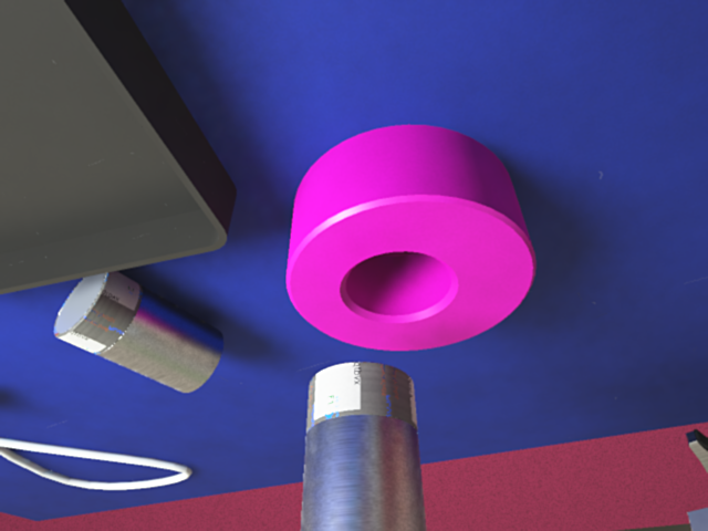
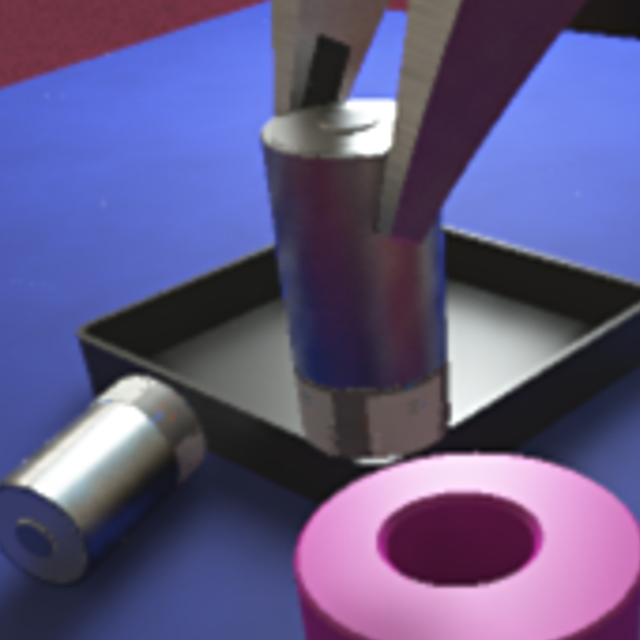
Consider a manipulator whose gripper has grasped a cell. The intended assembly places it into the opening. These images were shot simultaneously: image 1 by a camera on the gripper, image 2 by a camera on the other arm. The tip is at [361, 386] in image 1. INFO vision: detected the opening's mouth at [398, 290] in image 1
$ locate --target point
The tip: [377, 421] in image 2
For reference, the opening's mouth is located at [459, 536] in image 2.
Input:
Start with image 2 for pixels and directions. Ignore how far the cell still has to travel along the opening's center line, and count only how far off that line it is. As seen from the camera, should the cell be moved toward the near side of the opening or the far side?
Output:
near

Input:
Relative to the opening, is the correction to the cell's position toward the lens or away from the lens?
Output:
Toward the lens
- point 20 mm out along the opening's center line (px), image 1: [402, 342]
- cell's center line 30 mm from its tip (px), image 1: [362, 486]
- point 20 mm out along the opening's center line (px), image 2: [456, 463]
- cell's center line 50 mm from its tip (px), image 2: [355, 187]
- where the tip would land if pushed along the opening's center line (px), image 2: [387, 529]
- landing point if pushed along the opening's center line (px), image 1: [360, 311]

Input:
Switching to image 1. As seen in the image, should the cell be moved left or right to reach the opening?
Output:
Right

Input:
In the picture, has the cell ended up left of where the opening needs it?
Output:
Yes
